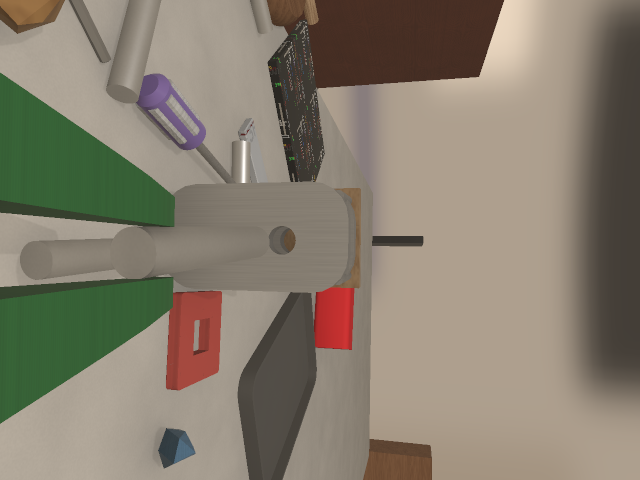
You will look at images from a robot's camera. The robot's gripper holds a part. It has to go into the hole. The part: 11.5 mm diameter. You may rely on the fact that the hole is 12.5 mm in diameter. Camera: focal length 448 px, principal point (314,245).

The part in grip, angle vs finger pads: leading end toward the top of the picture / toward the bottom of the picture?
up
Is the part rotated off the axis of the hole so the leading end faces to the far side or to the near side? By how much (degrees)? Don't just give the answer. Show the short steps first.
If it were straight, the part would be seen about 20° from end-on
It's seen about 22° from end-on
Its back end leans 22 - 20 = 2° to the far side, so its leading end points to the near side
So: 2 degrees to the near side
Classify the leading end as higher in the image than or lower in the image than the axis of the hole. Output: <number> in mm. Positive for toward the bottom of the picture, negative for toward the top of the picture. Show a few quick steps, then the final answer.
Leading end at (254,242), hole at (281,240)
Gap along the axis ≈ 31.3 mm
Pushed straight in, it lands at (279,242)
Its miss has a component of 1.9 px toward the bottom of the picture
Scale that way ≈ 2.3 px/mm
Offset = 1.9 / 2.3 = 0.8 mm
So: 0.8
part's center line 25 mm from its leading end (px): (224,244)
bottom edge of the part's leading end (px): (254,257)
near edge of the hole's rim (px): (295,240)
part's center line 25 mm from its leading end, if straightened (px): (226,242)
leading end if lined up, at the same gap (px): (257,239)
